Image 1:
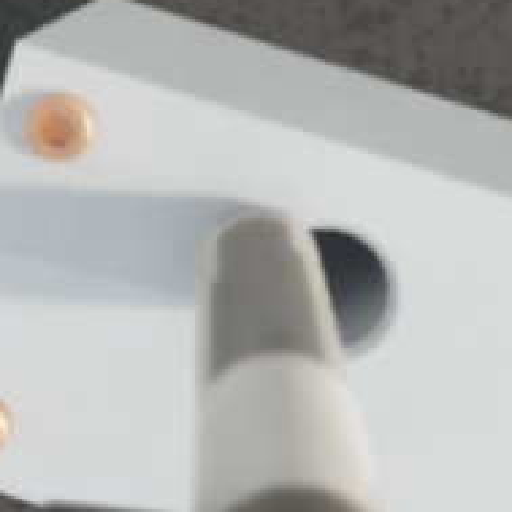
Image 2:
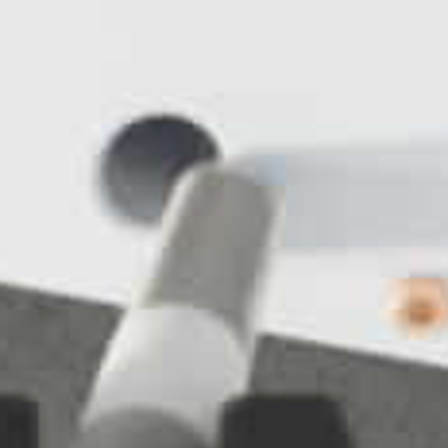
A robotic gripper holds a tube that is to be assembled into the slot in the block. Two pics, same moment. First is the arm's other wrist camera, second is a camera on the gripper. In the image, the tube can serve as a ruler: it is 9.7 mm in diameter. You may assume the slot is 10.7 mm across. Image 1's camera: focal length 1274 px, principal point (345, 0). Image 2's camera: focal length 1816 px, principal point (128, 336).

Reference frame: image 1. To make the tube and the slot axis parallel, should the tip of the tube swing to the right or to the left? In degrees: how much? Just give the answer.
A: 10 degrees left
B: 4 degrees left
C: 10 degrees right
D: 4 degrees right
C

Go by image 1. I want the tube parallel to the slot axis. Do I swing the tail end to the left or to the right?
Left

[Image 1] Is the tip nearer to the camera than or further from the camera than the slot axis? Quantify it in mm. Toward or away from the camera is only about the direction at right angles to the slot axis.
Nearer, 1.3 mm

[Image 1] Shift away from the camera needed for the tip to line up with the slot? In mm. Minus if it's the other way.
1.3

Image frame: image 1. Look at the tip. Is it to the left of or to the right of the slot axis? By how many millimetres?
Left, 6.0 mm

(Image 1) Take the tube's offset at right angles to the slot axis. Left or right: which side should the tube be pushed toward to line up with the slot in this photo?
right
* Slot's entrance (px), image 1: (323, 293)
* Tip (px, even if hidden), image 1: (257, 260)
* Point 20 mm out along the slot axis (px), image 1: (296, 404)
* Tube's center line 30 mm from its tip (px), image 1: (277, 444)
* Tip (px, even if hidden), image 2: (229, 208)
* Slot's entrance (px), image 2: (164, 176)
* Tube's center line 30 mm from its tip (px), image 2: (175, 377)
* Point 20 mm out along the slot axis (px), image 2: (169, 279)
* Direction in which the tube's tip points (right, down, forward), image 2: [0.18, -0.45, 0.87]
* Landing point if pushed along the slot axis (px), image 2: (229, 203)
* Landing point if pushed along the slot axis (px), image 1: (258, 256)
